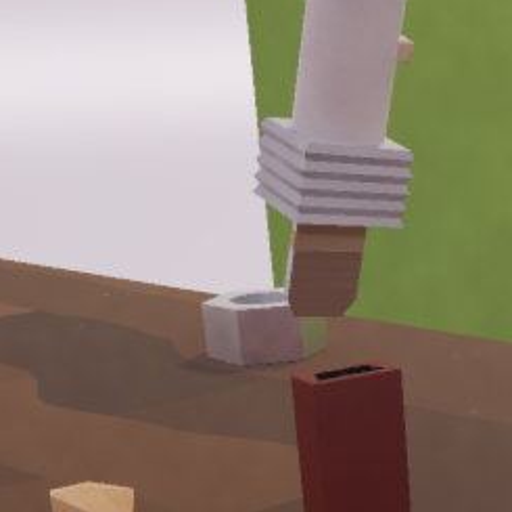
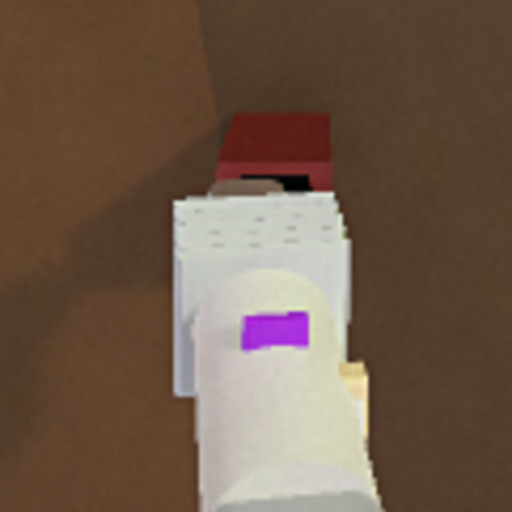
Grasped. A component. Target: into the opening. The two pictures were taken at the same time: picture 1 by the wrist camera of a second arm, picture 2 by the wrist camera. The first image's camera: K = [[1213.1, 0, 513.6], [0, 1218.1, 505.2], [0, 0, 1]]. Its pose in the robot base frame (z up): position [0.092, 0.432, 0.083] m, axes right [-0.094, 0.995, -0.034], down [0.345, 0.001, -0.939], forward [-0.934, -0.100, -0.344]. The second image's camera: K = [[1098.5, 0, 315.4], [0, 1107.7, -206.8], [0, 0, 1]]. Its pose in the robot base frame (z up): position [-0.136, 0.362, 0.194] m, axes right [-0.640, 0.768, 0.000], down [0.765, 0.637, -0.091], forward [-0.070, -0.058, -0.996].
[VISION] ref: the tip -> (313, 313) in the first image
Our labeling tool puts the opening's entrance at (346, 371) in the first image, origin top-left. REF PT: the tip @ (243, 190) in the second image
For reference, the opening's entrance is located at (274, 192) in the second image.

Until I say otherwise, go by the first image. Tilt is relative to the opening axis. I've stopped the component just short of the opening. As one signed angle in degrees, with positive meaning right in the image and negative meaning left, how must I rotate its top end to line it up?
-12°
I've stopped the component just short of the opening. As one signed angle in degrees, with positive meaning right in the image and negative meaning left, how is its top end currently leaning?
12°
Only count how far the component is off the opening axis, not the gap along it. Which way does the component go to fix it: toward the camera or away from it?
Toward the camera, 1.0 mm.
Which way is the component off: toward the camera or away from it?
Away from the camera, 1.0 mm.
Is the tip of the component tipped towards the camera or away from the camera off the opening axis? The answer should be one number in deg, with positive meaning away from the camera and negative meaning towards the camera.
8
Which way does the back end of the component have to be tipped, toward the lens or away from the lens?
Away from the lens
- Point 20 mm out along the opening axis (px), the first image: (336, 249)
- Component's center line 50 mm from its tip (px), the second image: (284, 470)
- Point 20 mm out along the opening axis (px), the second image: (268, 236)
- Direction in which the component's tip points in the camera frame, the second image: [-0.14, -0.13, 0.98]
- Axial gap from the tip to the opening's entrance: 9.8 mm
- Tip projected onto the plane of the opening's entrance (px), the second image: (248, 172)
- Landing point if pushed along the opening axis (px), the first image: (318, 372)
